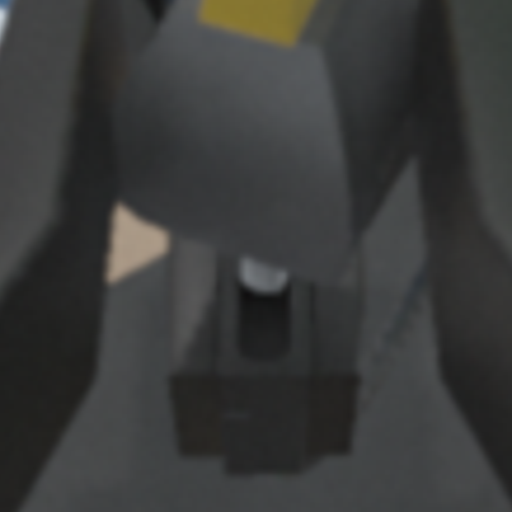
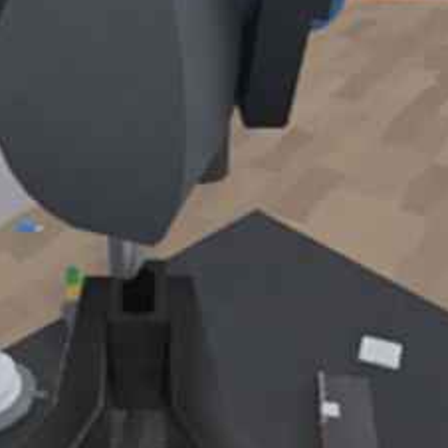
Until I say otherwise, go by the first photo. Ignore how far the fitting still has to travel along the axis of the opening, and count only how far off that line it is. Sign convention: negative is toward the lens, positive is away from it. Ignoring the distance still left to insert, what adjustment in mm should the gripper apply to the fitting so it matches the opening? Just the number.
-2
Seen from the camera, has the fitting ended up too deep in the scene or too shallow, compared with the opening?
Too deep
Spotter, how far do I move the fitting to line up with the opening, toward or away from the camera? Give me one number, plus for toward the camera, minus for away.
+2 mm
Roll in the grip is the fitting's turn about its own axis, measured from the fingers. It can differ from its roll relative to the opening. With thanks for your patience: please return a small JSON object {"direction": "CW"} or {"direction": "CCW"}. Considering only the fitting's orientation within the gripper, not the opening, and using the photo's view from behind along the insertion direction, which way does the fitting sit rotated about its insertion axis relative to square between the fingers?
{"direction": "CW"}
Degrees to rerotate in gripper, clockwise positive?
-21°
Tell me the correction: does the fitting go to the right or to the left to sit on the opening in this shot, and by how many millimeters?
To the left, 1 millimeter
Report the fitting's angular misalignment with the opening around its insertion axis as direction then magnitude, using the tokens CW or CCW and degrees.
CW 21
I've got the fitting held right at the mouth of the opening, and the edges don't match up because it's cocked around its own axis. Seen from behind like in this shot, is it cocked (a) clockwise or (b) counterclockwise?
a
